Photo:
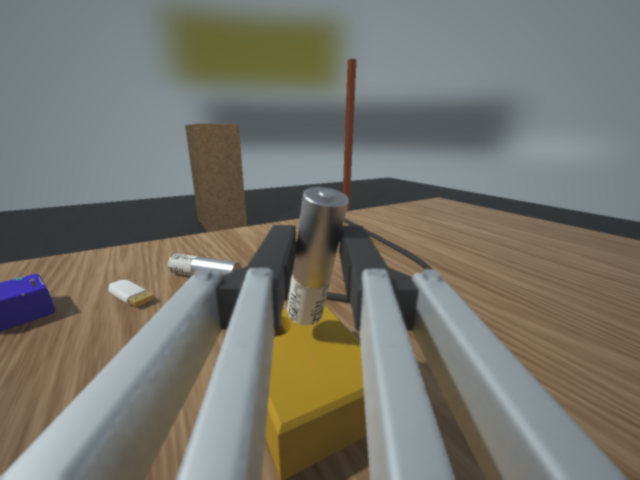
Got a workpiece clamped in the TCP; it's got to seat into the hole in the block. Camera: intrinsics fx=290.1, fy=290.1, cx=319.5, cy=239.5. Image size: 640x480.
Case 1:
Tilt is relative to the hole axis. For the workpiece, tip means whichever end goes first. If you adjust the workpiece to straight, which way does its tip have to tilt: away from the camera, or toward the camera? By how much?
Toward the camera, 12 degrees

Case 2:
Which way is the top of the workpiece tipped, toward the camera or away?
toward

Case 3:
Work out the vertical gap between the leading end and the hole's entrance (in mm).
11.5 mm

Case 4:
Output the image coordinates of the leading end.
[305, 312]

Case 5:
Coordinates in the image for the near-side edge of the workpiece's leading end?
[305, 326]

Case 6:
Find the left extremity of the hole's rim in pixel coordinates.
[257, 326]

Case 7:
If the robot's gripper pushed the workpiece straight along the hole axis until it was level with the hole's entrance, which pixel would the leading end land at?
[305, 330]

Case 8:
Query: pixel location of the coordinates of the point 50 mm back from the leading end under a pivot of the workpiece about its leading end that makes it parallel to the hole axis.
[304, 218]

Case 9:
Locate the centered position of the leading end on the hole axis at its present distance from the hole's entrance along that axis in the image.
[273, 307]

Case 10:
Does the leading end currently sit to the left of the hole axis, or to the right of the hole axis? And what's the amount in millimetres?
right, 16.0 mm

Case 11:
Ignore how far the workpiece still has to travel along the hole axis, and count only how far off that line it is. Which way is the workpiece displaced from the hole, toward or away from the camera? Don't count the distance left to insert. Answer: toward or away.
toward

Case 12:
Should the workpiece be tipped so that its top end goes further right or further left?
left

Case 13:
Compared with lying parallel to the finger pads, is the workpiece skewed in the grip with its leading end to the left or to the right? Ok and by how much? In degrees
left, 8°

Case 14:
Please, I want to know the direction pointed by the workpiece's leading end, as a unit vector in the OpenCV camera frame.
[-0.16, 0.84, 0.52]

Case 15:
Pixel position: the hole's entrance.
[274, 325]

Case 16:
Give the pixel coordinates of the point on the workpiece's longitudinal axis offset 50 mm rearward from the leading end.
[320, 228]
